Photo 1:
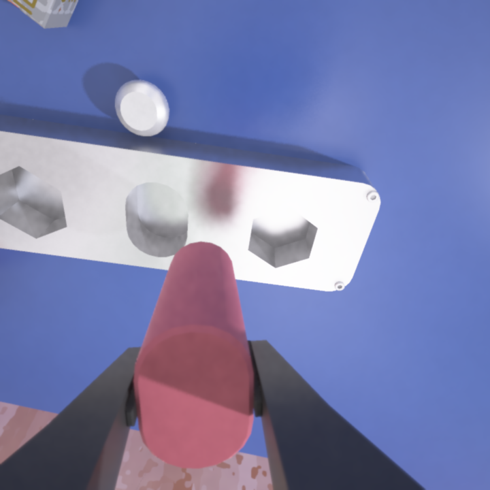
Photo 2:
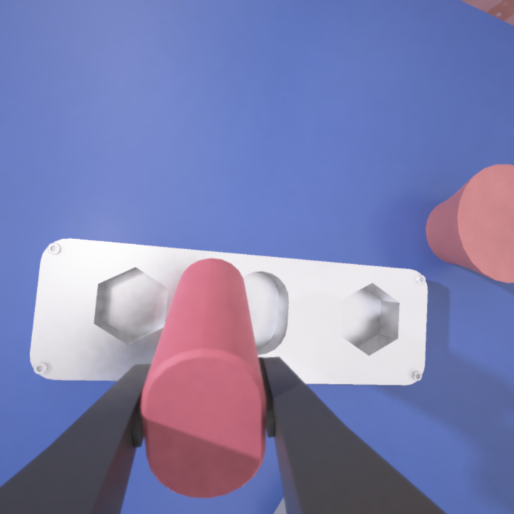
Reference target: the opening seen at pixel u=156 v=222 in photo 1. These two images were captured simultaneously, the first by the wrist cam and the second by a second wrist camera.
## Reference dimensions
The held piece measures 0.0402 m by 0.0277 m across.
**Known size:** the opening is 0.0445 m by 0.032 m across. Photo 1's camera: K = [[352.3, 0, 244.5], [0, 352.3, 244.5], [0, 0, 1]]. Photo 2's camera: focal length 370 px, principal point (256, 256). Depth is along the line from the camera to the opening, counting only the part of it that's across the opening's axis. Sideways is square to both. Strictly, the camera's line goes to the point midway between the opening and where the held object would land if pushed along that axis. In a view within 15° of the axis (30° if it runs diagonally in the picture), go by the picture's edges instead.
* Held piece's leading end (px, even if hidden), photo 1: (202, 284)
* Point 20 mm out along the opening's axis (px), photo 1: (146, 243)
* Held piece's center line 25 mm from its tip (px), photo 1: (201, 309)
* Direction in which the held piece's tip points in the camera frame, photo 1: [-0.09, -0.26, 0.96]
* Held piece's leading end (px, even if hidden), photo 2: (212, 303)
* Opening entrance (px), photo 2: (259, 312)
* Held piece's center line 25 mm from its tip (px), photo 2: (211, 330)
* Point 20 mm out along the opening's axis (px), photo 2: (269, 316)
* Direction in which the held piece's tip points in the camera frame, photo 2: [-0.09, -0.26, 0.96]
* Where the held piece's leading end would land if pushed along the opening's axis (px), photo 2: (205, 298)
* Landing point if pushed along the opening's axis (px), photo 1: (212, 239)
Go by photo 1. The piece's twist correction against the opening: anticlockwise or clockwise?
The twist correction is clockwise.
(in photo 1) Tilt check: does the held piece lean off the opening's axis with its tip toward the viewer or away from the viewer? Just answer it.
Away
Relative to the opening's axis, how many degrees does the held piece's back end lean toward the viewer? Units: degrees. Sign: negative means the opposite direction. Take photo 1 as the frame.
20
